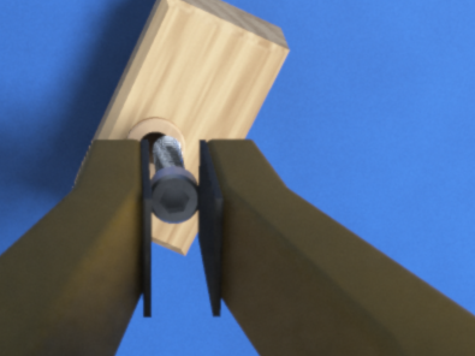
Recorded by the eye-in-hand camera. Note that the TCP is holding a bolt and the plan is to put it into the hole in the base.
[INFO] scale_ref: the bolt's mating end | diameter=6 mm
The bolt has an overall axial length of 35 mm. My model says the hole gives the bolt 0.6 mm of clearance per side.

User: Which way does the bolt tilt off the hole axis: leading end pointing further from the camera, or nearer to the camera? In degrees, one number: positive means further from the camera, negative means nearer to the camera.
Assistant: 4
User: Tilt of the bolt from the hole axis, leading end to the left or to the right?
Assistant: Left
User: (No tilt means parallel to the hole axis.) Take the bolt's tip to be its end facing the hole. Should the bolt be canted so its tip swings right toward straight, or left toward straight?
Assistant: Right
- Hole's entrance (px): [155, 147]
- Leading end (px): [167, 149]
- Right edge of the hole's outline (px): [172, 149]
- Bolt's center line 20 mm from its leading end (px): [171, 176]
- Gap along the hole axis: 1.3 mm
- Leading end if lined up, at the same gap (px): [155, 149]
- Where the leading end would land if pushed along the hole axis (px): [167, 147]
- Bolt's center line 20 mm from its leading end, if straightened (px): [164, 182]
